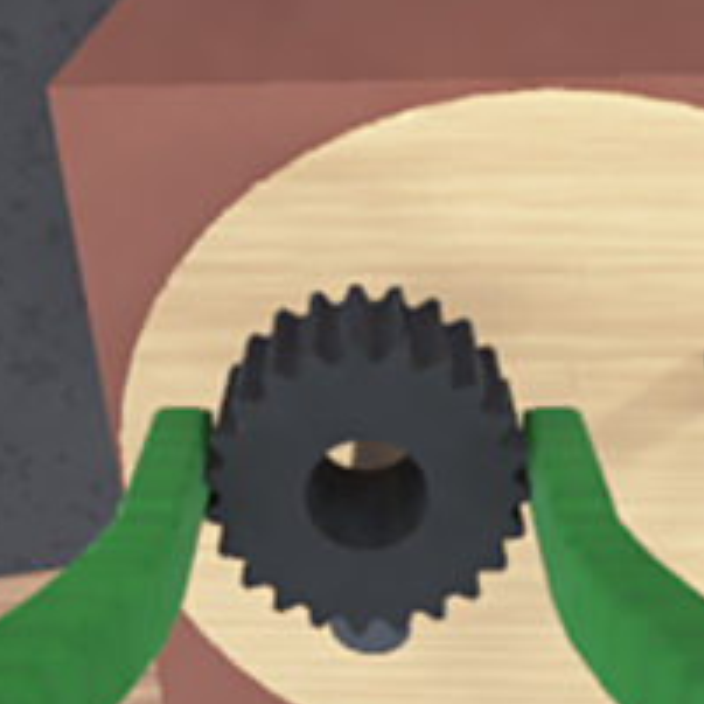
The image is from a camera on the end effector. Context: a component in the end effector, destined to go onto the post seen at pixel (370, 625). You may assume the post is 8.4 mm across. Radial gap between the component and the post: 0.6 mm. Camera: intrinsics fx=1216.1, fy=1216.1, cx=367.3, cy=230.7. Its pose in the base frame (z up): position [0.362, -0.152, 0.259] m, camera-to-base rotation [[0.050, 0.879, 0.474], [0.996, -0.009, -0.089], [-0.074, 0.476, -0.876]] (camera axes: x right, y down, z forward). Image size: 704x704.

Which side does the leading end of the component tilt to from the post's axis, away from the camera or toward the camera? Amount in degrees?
Away, 10°

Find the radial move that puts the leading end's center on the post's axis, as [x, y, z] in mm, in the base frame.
[28.1, -1.3, 0.0]
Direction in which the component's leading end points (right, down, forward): [0.00, -0.32, 0.95]

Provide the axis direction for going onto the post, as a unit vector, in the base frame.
[0.00, 0.00, -1.00]
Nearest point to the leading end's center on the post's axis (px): (368, 650)

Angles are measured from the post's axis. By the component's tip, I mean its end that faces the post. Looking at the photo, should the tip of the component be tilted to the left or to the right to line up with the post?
To the right.

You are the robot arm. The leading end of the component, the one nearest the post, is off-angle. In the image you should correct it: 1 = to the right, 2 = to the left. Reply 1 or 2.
1

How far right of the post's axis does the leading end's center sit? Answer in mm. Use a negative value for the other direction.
-2.3

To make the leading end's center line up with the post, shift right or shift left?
Right
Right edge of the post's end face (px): (411, 630)

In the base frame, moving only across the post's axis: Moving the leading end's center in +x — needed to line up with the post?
Yes
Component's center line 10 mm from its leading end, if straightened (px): (357, 496)
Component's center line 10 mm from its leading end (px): (367, 478)
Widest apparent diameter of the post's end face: 83 px
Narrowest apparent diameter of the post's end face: 60 px

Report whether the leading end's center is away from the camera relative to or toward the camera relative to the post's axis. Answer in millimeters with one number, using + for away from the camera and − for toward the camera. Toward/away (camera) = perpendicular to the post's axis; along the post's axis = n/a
-28.0

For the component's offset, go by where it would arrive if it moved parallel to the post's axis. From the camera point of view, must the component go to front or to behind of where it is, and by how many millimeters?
To behind, 28.0 mm
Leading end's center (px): (367, 419)
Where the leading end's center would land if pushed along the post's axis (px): (369, 398)

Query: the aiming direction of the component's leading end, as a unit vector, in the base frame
[0.17, -0.08, -0.98]
